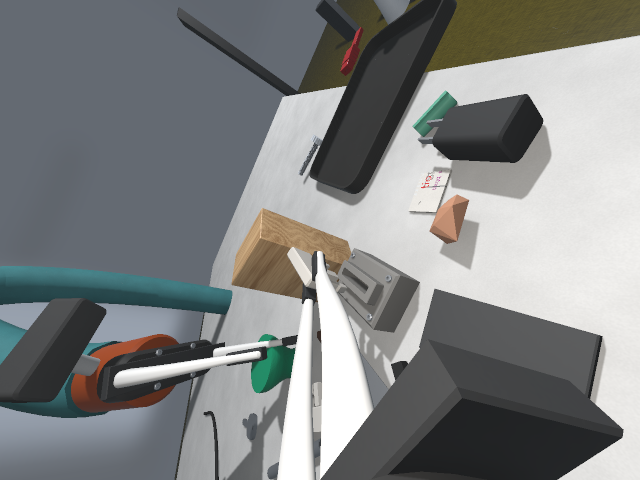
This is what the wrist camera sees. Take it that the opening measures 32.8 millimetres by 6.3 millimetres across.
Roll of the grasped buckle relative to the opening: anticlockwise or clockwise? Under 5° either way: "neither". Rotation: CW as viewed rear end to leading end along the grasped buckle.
clockwise
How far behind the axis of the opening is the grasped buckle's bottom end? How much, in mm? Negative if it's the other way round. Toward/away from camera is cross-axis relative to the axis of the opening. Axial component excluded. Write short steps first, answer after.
Leading end at (335, 277), opening at (353, 279)
Gap along the axis ≈ 13.8 mm
Pushed straight in, it lands at (349, 281)
Its miss has a component of 3.4 px away from the viewer
Scale that way ≈ 0.87 px/mm
Offset = 3.4 / 0.87 = 3.9 mm
Answer: 3.9
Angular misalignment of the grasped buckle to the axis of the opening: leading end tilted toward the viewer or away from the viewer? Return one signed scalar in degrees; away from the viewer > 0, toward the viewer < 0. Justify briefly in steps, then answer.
If it were straight, the grasped buckle would be seen about 55° from end-on
It's seen about 45° from end-on
Its rear end leans 55 - 45 = 10° toward the viewer, so its leading end points away from the viewer
Answer: 10
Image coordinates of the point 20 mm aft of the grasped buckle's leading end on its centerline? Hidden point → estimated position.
(315, 270)
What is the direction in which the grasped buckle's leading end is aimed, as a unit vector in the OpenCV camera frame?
[0.72, 0.33, 0.61]
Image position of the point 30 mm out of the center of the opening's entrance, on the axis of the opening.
(320, 270)
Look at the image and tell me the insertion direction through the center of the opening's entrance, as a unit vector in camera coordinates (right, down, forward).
[0.83, 0.30, 0.48]
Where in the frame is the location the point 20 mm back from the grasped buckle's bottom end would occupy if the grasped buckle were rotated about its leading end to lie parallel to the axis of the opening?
(311, 271)
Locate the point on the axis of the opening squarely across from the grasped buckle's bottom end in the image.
(339, 275)
